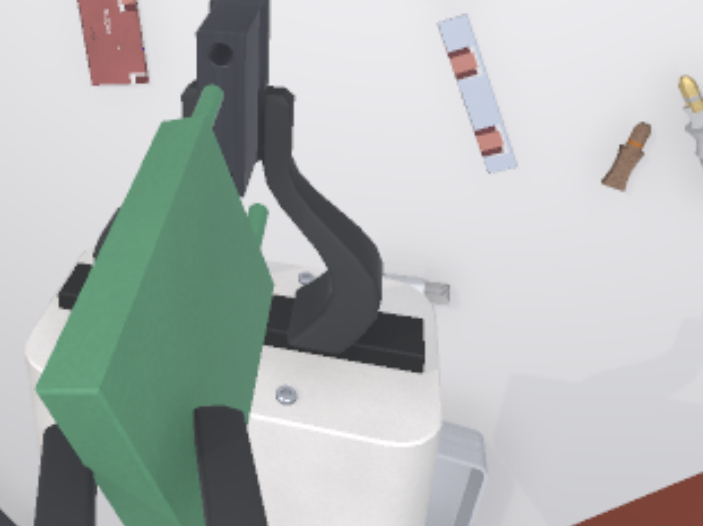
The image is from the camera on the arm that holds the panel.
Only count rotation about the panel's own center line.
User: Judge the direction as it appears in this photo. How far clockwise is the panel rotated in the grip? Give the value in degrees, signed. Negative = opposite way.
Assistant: -20.3
